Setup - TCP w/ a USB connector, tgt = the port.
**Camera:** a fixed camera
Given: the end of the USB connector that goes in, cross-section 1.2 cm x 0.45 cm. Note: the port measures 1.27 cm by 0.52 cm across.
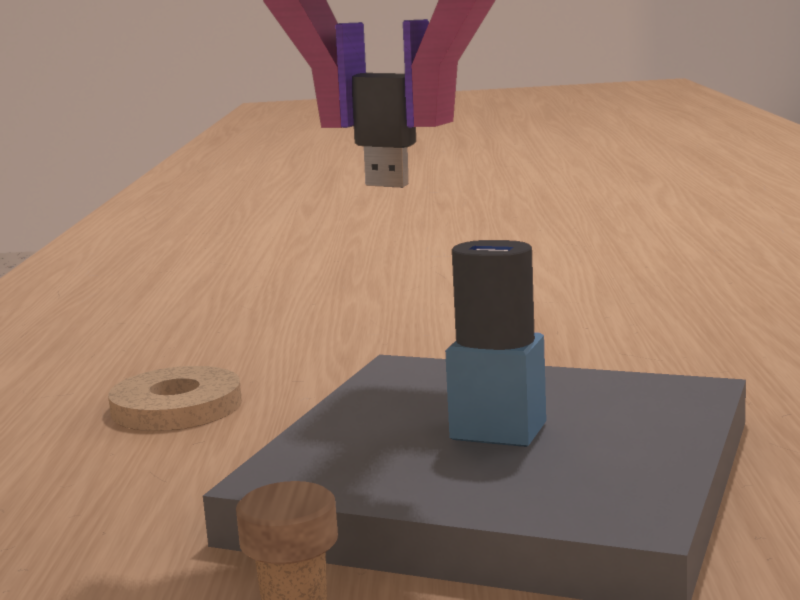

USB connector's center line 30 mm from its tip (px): (382, 81)
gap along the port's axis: 21.2 mm
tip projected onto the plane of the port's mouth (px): (391, 256)
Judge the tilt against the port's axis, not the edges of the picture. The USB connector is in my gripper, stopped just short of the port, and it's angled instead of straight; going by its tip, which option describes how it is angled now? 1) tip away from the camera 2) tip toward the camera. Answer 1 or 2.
1
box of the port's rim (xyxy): [467, 245, 513, 250]
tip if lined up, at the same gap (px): (488, 177)
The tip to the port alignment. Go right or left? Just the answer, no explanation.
right
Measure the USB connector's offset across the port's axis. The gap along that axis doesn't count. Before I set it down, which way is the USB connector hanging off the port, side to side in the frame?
Left
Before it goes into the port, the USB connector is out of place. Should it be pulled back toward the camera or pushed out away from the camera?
Pushed out
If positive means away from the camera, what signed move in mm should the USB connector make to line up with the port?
+3.9 mm
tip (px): (387, 185)
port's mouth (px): (490, 248)
